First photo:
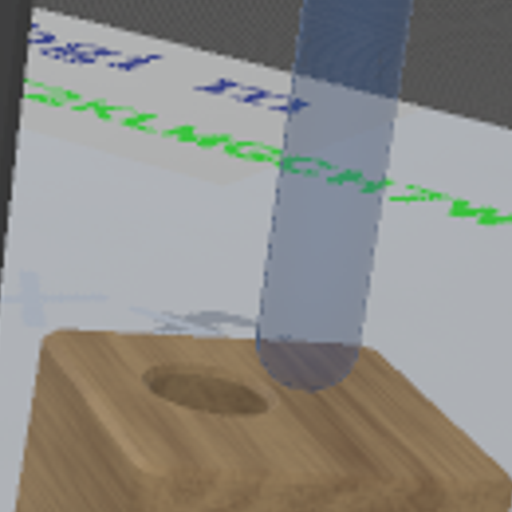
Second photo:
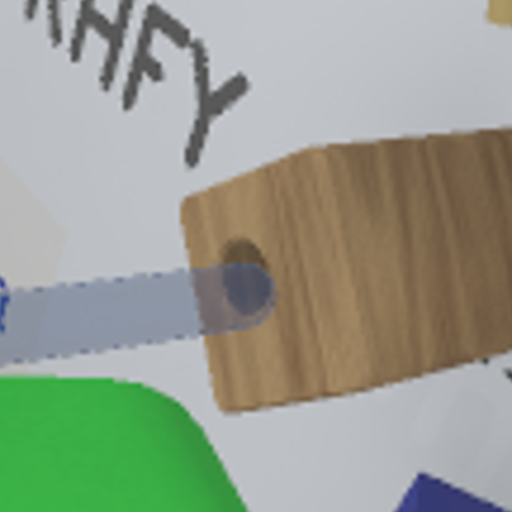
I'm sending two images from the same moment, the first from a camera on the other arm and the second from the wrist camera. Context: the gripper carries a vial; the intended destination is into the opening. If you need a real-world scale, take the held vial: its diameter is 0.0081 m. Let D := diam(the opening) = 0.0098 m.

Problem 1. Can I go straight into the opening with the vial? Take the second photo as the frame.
Not yet. Shift the vial 2.2 mm toward the top of the picture and 6.6 mm to the far side. Then push it straight in.
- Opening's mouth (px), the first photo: (210, 388)
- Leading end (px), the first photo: (300, 387)
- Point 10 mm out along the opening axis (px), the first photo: (231, 274)
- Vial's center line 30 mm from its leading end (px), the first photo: (354, 26)
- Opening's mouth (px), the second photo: (241, 279)
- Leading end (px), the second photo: (268, 292)
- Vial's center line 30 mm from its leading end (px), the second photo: (68, 320)
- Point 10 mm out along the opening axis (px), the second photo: (183, 288)
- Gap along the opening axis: 1.6 mm
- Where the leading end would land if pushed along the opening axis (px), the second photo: (277, 290)
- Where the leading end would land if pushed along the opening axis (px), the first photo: (297, 405)
